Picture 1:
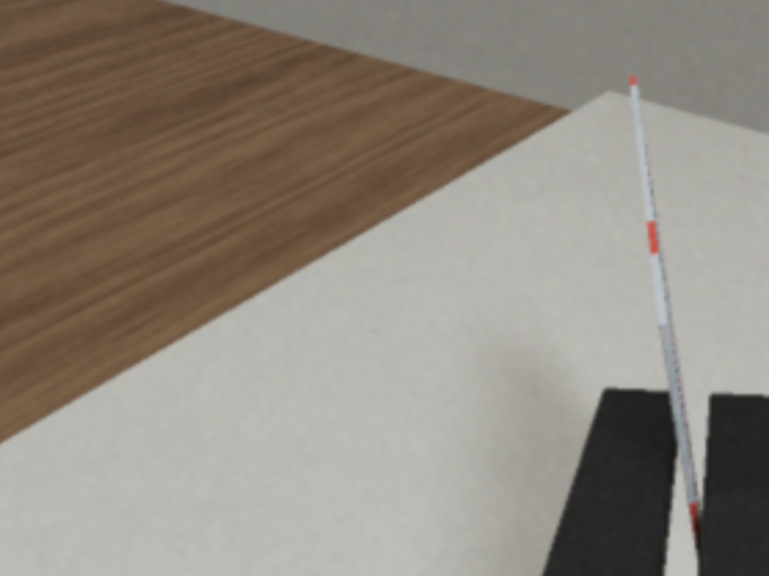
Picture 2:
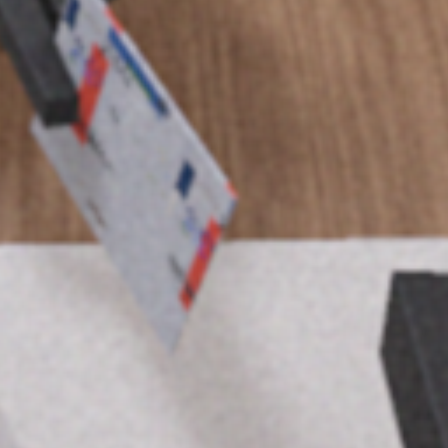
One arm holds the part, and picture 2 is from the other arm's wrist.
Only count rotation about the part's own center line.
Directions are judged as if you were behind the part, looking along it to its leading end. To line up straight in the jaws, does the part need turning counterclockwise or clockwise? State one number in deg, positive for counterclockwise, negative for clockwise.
-9

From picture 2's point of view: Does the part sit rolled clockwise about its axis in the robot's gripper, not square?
Yes

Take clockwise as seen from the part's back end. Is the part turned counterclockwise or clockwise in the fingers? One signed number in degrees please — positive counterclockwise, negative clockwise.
+9
